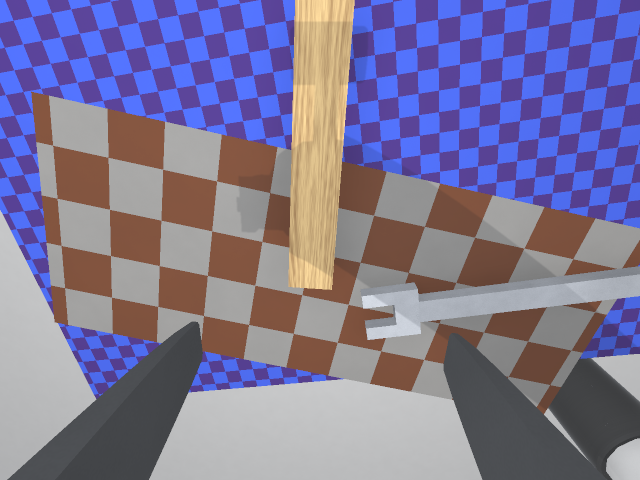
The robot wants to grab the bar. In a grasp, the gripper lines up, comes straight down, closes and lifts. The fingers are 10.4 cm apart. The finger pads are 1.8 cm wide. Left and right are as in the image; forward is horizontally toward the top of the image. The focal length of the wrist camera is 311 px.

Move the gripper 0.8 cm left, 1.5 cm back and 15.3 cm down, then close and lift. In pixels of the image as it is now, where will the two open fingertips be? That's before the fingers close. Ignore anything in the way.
(260, 243) and (375, 247)

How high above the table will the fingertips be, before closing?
0.6 cm

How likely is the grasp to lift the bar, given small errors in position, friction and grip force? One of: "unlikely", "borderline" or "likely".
likely

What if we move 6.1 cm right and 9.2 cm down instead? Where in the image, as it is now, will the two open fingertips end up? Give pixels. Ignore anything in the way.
(339, 256) and (489, 261)

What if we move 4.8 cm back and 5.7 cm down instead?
(245, 343) and (405, 351)

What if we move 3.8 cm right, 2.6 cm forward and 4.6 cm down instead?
(299, 243) and (495, 251)

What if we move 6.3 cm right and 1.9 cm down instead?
(346, 316) and (568, 326)

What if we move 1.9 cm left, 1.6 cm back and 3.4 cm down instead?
(195, 322) and (385, 331)

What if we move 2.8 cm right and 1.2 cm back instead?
(268, 363) and (509, 375)

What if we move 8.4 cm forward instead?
(168, 131) and (482, 141)

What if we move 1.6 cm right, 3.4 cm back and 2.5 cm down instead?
(256, 362) and (452, 371)
